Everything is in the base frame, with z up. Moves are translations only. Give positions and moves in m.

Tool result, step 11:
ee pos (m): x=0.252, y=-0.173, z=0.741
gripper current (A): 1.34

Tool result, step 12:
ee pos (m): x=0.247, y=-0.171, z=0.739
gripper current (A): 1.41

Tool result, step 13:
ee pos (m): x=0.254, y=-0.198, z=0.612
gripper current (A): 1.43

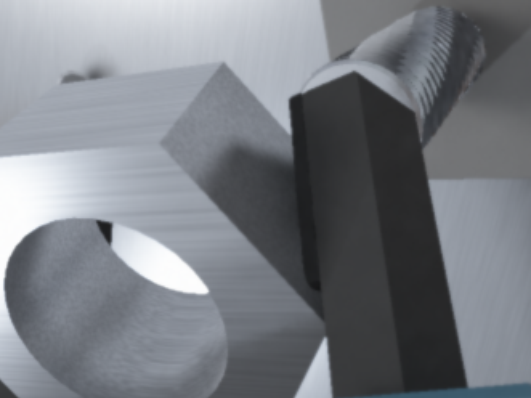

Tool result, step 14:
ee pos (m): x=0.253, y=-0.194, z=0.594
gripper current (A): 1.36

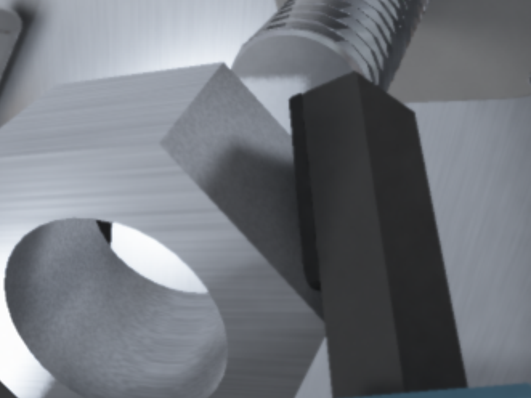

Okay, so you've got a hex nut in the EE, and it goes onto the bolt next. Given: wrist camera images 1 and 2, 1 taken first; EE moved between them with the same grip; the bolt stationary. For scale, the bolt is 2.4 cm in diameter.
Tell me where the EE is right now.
x=0.253, y=-0.194, z=0.594

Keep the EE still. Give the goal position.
x=0.253, y=-0.194, z=0.594

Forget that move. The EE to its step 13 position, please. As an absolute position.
x=0.254, y=-0.198, z=0.612
